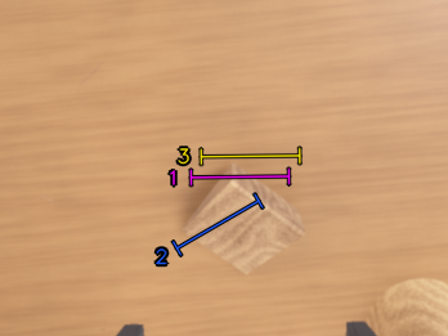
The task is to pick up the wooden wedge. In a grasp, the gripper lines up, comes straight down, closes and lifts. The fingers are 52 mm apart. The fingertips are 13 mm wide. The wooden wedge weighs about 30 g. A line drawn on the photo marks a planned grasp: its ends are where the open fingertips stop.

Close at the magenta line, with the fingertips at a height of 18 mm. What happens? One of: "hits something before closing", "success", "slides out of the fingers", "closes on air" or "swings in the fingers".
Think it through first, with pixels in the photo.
Open fingertips: [191, 177] and [288, 176]
Way in: clear.
The fingers overlap it by 20 mm from their tips.
They meet a corner or a slope.
That's too steep for friction to hold.
Answer: slides out of the fingers
